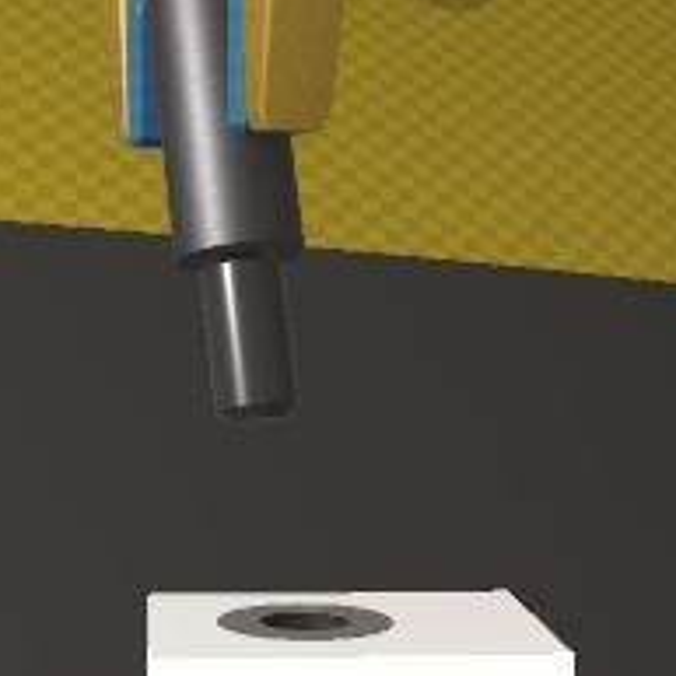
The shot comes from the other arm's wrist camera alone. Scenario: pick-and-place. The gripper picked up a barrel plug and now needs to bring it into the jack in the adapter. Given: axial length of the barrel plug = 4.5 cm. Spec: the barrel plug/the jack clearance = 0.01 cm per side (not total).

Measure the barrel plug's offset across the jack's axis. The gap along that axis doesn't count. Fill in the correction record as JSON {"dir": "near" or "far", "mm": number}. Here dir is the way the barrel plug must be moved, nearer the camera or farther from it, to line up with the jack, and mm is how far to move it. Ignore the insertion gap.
{"dir": "near", "mm": 6}
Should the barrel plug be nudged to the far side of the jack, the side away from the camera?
No
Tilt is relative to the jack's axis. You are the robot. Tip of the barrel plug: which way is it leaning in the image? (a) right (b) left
a
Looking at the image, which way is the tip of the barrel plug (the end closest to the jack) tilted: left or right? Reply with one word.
right
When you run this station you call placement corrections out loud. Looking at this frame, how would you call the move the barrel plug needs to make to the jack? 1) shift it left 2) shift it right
2
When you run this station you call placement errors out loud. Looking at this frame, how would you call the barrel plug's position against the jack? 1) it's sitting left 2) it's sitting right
1
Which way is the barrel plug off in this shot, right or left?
It's off to the left.
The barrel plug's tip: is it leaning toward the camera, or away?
toward
